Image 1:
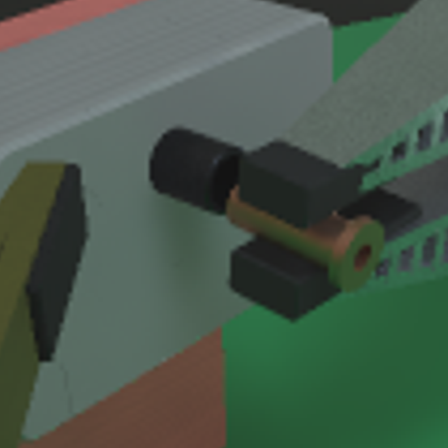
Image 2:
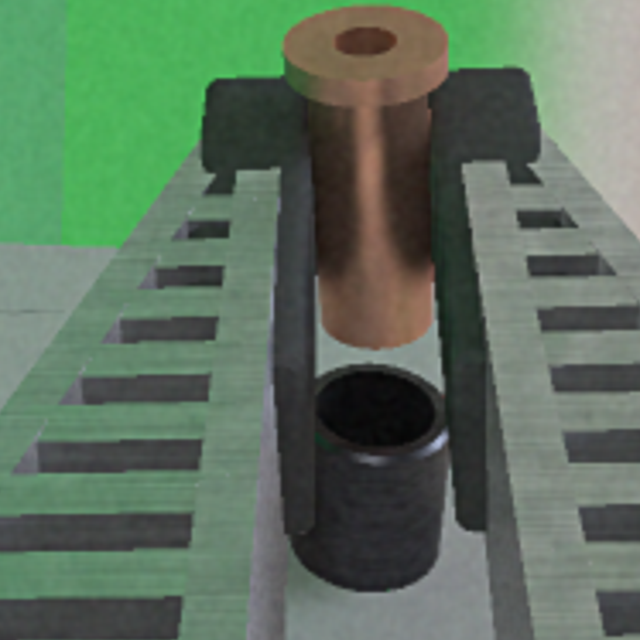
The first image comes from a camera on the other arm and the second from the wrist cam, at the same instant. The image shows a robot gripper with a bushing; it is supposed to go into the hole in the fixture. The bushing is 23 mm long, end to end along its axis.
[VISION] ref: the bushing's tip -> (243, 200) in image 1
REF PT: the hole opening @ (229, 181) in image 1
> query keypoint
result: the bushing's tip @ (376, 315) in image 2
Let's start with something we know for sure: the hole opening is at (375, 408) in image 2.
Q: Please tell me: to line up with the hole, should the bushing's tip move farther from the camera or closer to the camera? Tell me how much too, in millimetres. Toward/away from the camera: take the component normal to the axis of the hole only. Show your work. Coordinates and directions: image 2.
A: Image 2: tip at (376, 315), hole at (375, 408)
Image 1: tip at (243, 200), hole at (229, 181)
Let g be the gap along the axis, d the offset away from image 2's camera, and s the offset to the right in image 2
s ≈ -0.5 mm
In image 2 it looks 6.7 mm out along the axis: 0.78 g + 0.62 d = 6.7
In image 1 it looks 3.0 mm out along the axis: 0.8 g - 0.53 d - 0.27 s = 3.0
Solving: g = 5.9 mm, d = 3.4 mm
So: closer, 3.4 mm
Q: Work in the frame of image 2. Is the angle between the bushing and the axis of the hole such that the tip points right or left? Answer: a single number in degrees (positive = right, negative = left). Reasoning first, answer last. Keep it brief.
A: Tip at (376, 315)
20 mm back along its center line: (366, 78)
If it were straight, that would be at (395, 78)
The difference has a component of 29.1 px left
At about 14.59 px/mm, that's 29.1 / 14.59 = 2.0 mm
Its rear end leans asin(2.0 / 20) = 6° that way, so its tip points right
So: 6
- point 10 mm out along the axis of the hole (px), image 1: (278, 199)
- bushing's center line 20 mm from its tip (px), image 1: (346, 249)
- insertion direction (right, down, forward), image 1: [-0.82, -0.19, 0.54]
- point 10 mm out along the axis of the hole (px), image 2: (385, 296)
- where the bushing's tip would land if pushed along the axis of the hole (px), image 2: (371, 378)
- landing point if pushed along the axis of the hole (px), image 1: (215, 189)
